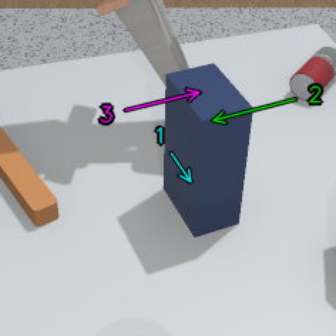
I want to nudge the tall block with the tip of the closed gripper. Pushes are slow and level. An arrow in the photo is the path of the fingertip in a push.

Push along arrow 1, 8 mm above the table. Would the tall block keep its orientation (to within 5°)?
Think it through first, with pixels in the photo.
The push goes from (171, 153) to (190, 181).
In the photo, it goes mostly down.
The center of mass is at (204, 152). Projected to the push's height, it's at (200, 197).
The push's line passes through the center of mass.
Pushing down, through the center of mass, slides it with almost no turn.
Answer: Yes.
